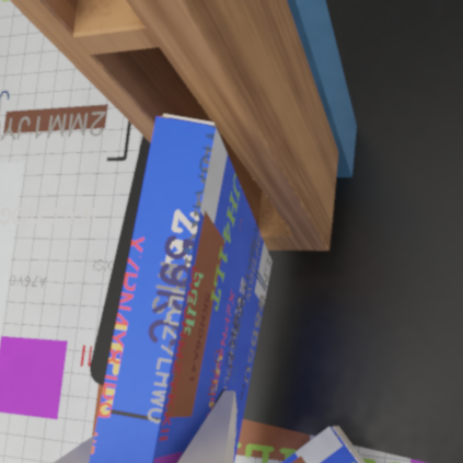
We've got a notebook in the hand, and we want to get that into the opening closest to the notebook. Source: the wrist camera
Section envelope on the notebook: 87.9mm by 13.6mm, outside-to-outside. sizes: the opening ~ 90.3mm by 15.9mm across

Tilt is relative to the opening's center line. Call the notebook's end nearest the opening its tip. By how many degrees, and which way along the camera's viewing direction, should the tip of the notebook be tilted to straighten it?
2.3° away from the camera

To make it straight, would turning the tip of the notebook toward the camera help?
No

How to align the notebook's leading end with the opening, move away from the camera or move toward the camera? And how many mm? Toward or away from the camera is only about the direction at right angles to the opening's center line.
toward, 5.6 mm

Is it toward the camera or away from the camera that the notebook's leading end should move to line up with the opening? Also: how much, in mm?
toward, 5.6 mm

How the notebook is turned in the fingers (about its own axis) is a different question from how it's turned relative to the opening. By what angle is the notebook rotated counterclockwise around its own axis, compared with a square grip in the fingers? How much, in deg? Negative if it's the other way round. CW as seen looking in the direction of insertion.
0.2

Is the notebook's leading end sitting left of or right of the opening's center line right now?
right

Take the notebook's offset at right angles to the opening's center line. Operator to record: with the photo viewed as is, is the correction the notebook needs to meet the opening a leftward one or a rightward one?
Leftward

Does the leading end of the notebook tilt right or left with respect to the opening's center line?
right

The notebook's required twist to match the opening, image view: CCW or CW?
CCW

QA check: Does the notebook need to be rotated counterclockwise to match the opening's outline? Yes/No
Yes
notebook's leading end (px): (232, 207)
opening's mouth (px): (224, 174)
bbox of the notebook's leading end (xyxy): [162, 112, 270, 257]
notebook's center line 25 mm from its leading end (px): (218, 282)
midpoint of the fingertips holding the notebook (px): (200, 398)
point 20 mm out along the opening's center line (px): (217, 237)
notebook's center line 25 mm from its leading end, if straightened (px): (224, 283)
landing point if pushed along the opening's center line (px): (235, 185)
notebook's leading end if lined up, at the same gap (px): (222, 196)
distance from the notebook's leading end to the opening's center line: 6.6 mm
